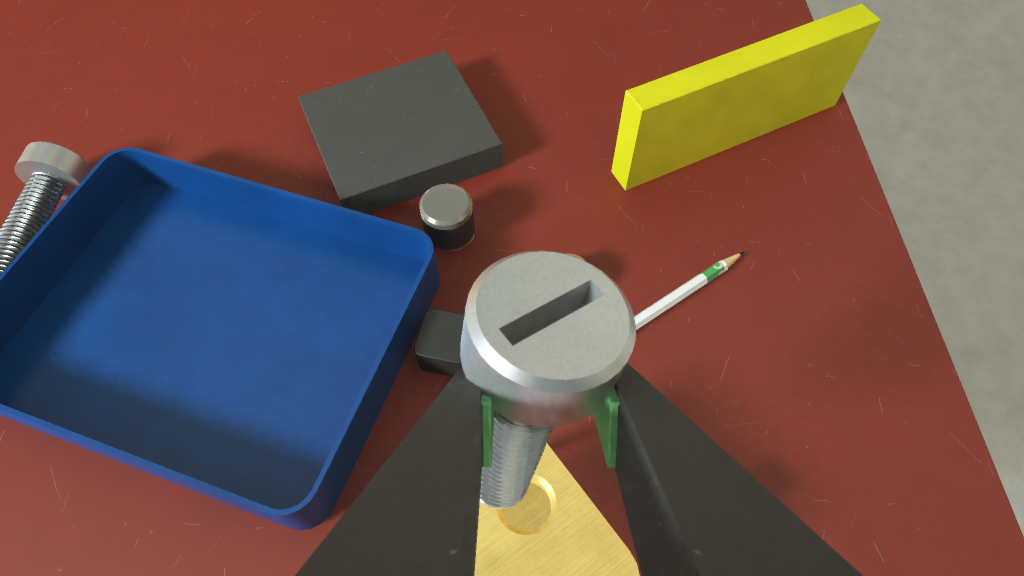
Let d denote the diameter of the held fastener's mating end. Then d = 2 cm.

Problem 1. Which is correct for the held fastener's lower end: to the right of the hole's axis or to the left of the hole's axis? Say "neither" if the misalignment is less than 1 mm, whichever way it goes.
Left
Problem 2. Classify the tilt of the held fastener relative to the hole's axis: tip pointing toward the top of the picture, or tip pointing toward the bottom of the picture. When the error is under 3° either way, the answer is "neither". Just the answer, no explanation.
Down
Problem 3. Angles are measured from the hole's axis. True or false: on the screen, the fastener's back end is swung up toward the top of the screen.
True
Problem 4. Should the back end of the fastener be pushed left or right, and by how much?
Left, 9°
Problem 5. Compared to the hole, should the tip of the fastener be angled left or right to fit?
Right.
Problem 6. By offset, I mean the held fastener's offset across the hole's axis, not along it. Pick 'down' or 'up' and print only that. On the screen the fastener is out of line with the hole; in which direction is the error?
down
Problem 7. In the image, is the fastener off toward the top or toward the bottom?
Bottom
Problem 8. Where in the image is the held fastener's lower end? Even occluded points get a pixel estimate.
(498, 481)
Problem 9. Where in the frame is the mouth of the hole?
(526, 503)
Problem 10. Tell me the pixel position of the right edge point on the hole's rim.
(551, 503)
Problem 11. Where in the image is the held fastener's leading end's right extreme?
(525, 482)
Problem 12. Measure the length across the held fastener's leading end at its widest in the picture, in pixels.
54 px
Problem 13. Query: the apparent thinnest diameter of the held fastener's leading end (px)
52 px
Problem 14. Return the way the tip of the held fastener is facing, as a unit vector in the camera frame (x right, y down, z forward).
[-0.14, 0.60, 0.79]
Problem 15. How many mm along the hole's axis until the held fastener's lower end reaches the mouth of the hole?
Can't tell exactly from nearly end-on: probably 50 to 80 mm. A look from the side would settle it.
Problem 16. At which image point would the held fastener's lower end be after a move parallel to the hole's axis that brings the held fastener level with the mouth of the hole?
(502, 516)
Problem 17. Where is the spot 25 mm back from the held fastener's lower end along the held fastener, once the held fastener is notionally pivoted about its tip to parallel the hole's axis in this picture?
(496, 459)
